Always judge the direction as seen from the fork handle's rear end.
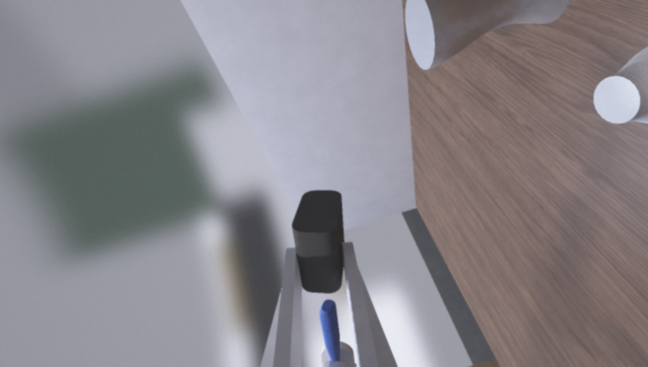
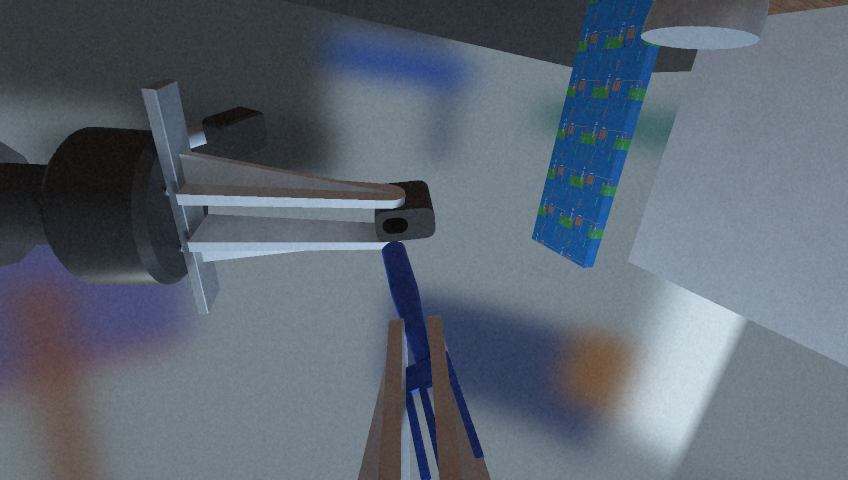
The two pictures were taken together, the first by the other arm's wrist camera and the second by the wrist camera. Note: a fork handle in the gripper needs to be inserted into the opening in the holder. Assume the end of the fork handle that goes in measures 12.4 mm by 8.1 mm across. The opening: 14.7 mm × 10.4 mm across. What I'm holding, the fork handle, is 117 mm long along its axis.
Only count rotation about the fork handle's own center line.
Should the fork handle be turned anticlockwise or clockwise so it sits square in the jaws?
Clockwise

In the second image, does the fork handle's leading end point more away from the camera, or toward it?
Away
